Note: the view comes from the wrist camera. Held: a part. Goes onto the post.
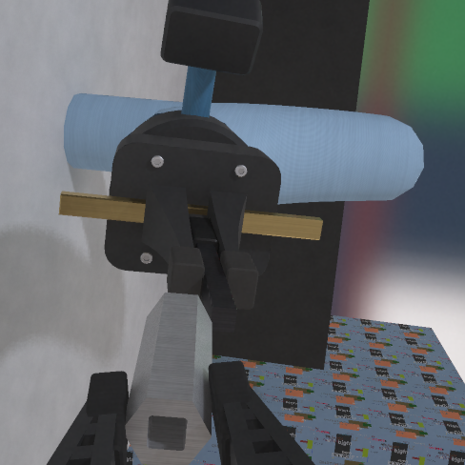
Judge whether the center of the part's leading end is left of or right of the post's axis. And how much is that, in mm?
left, 10.5 mm

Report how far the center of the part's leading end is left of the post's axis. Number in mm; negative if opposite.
10.5

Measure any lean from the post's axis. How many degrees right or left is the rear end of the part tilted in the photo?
6° left.

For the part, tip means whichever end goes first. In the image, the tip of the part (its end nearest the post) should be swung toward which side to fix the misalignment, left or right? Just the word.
left

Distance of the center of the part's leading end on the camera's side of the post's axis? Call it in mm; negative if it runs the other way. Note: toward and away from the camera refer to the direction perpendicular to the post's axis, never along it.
3.9

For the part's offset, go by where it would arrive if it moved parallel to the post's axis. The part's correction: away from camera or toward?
Away from the camera.

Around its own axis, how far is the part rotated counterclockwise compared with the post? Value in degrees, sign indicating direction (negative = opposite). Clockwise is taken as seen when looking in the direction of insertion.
2

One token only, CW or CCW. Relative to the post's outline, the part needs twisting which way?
CW

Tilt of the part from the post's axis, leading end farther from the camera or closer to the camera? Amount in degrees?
closer, 2 deg

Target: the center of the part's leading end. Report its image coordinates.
[179, 319]

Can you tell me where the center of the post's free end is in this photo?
[223, 319]

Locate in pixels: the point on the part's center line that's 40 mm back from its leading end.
[167, 423]

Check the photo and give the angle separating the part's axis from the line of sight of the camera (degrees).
28 deg

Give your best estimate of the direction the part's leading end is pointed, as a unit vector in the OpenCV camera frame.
[0.00, -0.27, 0.96]

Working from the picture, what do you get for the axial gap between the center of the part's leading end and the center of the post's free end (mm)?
2.6 mm

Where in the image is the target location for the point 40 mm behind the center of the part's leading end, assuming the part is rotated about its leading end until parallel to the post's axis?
[191, 413]

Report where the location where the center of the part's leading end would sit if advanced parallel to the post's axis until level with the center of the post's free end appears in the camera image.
[178, 314]

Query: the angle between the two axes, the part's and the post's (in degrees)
7 deg
